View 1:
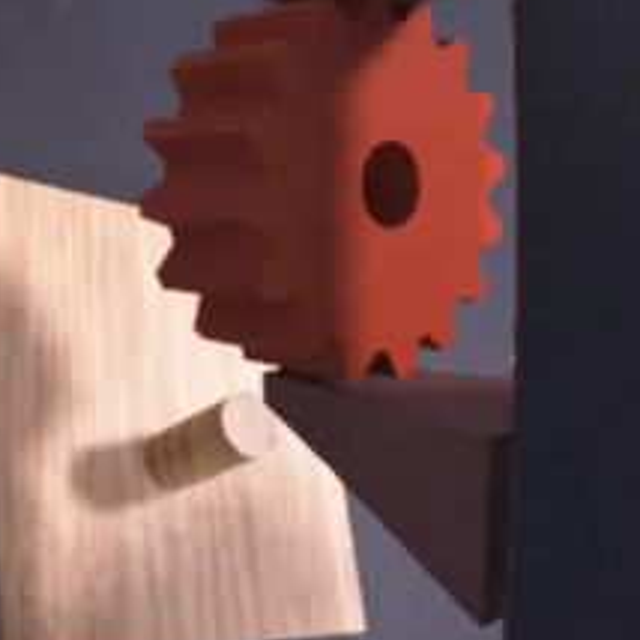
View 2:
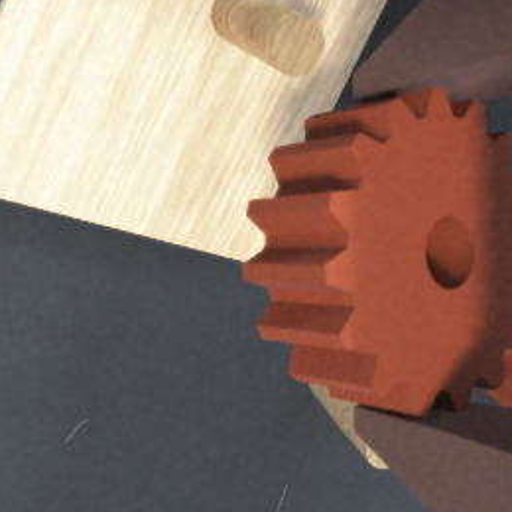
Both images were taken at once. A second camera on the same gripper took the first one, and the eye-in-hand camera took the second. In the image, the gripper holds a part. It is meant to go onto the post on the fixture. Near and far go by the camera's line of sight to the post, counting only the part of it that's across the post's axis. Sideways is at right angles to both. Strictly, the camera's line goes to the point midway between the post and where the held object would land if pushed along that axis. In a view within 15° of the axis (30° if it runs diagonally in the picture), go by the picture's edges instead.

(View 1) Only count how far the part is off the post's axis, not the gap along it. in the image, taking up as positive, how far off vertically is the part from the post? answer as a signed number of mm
+27.9 mm
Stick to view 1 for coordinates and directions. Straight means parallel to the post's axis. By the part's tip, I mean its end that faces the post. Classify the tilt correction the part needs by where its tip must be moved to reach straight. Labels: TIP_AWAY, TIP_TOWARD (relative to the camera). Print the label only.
TIP_TOWARD
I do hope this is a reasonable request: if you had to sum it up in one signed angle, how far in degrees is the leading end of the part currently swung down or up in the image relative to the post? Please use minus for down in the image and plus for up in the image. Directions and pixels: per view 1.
+25°
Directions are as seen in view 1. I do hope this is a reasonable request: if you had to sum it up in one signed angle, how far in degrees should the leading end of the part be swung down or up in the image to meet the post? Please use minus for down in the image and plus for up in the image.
-25°
